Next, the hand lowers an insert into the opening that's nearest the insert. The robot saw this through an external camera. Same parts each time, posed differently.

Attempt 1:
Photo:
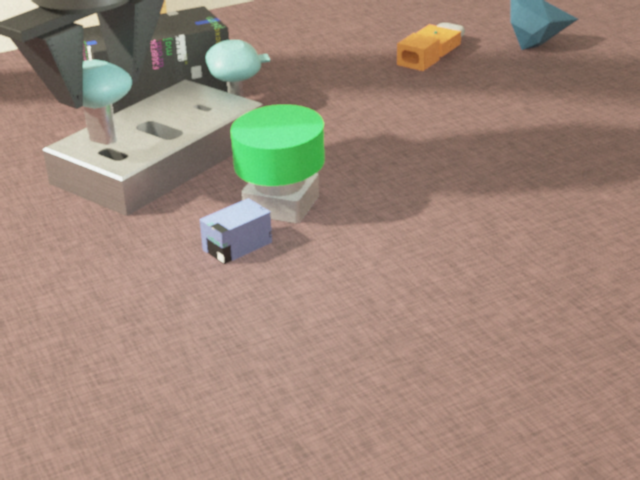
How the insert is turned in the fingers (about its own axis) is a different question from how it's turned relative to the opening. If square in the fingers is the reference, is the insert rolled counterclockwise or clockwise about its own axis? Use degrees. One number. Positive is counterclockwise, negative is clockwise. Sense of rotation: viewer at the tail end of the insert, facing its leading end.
0.2

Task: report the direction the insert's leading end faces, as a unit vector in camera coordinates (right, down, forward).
[0.07, 0.90, 0.42]

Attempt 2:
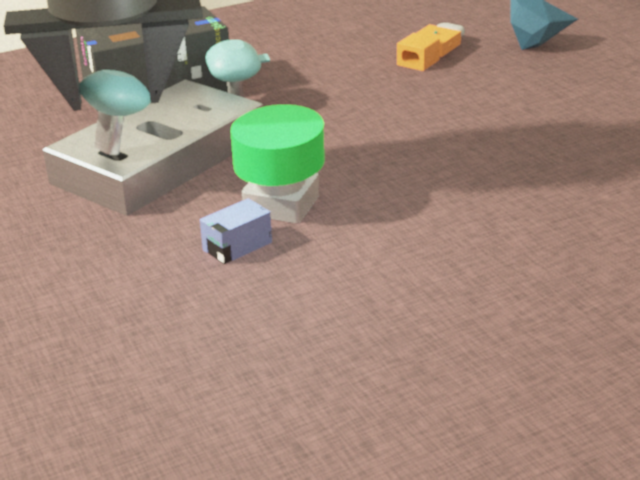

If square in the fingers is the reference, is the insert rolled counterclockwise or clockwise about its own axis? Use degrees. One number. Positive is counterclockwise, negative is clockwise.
33.1

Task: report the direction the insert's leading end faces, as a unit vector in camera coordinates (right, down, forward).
[-0.20, 0.95, 0.26]

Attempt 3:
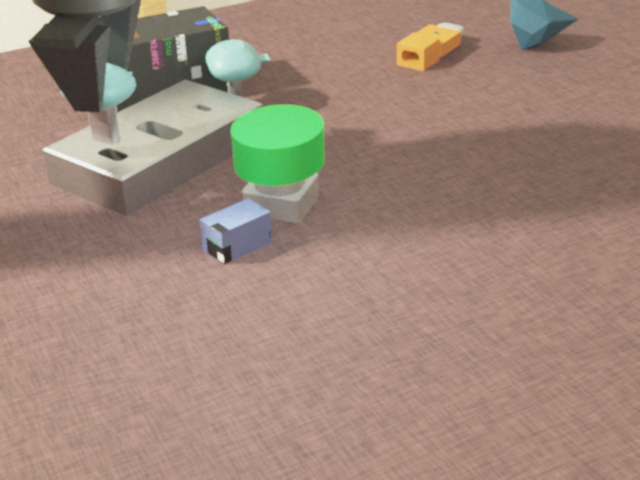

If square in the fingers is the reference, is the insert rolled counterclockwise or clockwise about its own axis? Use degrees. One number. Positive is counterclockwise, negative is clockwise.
-22.6

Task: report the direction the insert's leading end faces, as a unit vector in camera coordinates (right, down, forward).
[0.05, 0.86, 0.51]

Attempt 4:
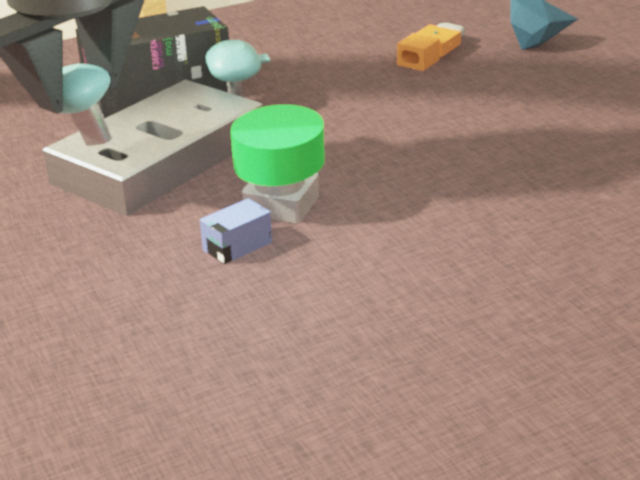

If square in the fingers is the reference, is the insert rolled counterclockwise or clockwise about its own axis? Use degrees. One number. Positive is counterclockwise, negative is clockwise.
7.7

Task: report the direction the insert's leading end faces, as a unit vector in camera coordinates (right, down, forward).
[0.34, 0.84, 0.43]

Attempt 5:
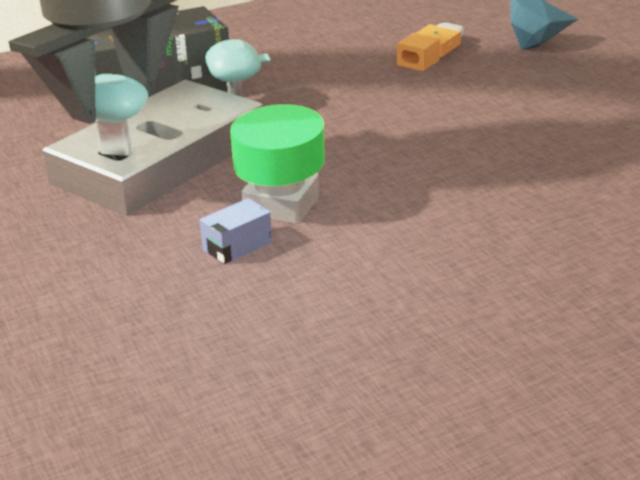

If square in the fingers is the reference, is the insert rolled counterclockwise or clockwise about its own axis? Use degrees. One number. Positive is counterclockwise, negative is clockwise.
27.7

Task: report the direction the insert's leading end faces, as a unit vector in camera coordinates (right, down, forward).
[-0.01, 0.86, 0.52]

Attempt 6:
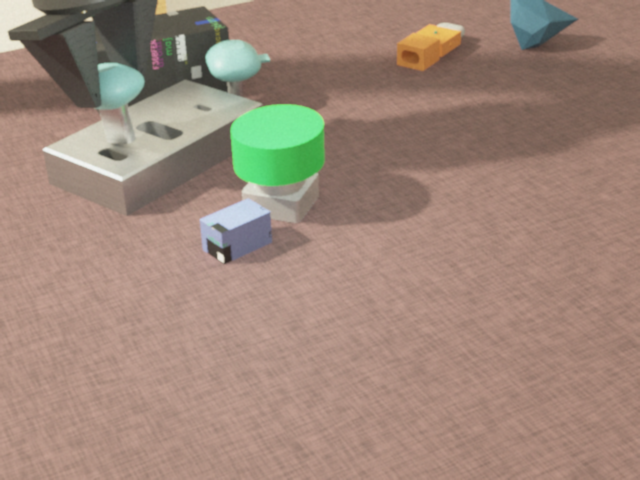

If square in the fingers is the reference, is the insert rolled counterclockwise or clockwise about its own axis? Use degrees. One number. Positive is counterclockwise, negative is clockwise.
0.0

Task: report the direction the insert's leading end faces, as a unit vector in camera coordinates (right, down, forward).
[0.16, 0.89, 0.42]
